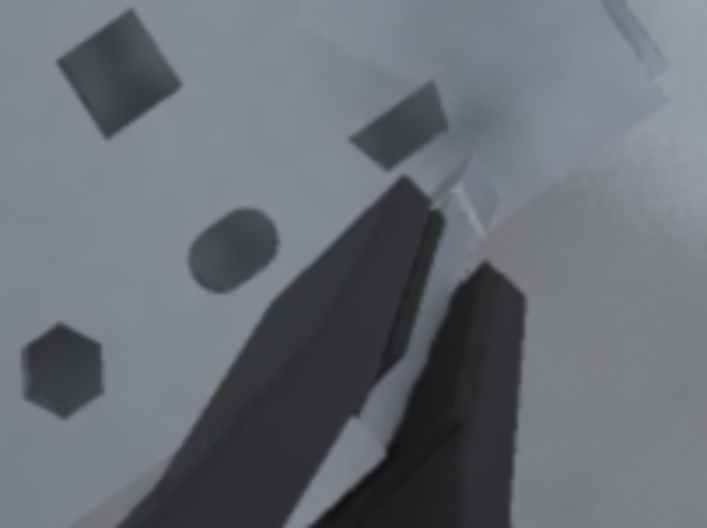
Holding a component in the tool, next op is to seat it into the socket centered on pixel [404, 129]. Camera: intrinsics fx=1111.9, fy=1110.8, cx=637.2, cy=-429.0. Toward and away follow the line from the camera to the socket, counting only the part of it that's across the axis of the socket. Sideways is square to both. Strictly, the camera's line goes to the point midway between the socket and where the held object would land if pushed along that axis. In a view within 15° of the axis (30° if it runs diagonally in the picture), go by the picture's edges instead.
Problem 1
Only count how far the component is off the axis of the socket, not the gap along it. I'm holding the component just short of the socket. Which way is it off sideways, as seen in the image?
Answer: Right.
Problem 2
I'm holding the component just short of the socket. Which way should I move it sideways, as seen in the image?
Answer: Left.
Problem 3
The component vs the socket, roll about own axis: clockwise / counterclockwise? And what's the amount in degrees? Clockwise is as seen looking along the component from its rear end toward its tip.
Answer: counterclockwise, 9 deg
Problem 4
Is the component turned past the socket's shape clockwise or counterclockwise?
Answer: counterclockwise
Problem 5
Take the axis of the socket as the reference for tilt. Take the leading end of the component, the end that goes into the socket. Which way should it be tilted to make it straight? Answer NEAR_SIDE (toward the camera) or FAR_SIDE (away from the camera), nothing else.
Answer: FAR_SIDE
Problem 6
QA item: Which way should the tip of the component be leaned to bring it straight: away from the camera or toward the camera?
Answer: The tip should be leaned 5° away from the camera.
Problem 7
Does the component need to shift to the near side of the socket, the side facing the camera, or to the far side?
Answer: near
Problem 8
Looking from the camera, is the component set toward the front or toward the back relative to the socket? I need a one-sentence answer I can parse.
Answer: It is set toward the back.
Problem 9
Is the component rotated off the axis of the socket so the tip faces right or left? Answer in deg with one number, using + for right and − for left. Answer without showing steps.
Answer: 3
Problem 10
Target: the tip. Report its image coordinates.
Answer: [455, 204]
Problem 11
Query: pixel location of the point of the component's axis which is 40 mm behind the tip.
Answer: [341, 437]
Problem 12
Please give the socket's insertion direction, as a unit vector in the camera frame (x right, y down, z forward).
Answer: [0.04, 0.05, 1.00]
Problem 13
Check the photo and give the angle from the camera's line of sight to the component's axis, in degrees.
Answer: 34 deg
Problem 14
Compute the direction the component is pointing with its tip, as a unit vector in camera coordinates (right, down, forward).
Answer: [0.12, -0.01, 0.99]
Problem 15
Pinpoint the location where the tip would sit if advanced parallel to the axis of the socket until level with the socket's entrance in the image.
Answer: [467, 173]
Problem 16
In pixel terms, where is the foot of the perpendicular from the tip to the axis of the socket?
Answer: [389, 158]
